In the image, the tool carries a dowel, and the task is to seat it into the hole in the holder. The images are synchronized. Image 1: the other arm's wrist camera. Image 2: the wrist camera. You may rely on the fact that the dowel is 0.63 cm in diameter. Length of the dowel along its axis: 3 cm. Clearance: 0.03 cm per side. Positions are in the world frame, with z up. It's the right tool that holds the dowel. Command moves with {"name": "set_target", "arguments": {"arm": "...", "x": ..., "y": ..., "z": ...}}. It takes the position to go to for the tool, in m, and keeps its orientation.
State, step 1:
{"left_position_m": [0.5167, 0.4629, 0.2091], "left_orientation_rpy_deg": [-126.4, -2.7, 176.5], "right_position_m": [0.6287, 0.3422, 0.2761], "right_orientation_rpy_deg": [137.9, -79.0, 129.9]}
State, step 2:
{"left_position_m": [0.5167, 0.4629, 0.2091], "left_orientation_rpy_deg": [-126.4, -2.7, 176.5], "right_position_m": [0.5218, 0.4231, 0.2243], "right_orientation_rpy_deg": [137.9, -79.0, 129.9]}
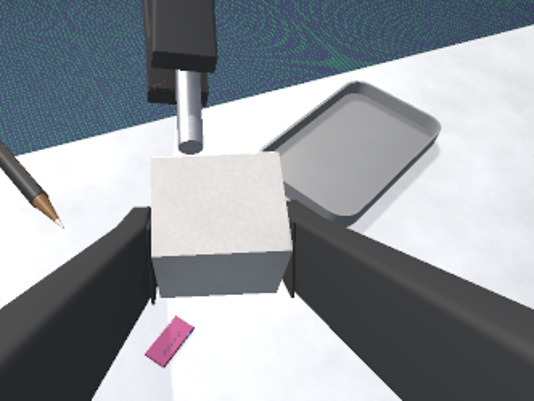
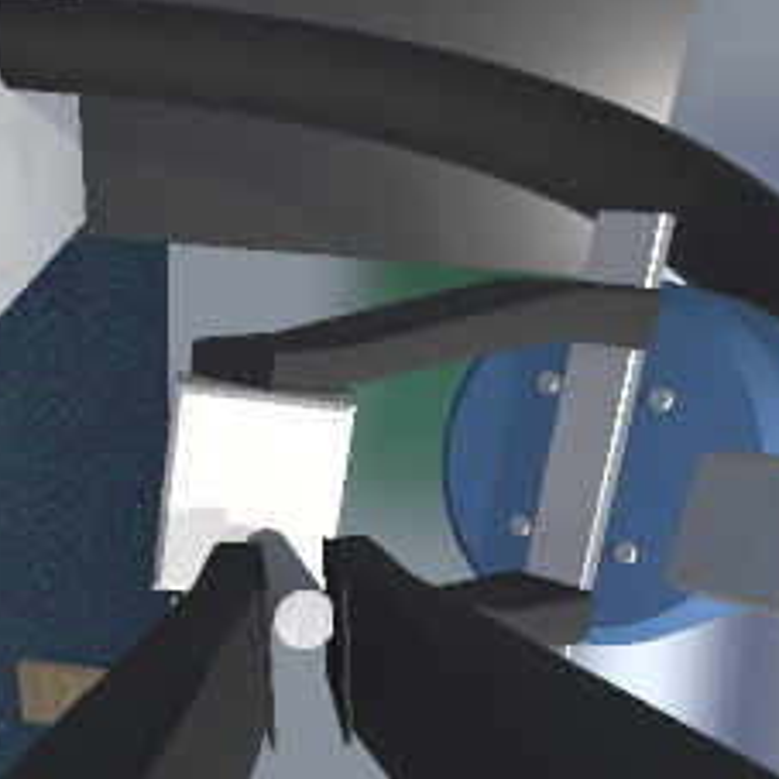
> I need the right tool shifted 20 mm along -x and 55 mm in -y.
{"name": "set_target", "arguments": {"arm": "right", "x": 0.5018, "y": 0.3681, "z": 0.2243}}
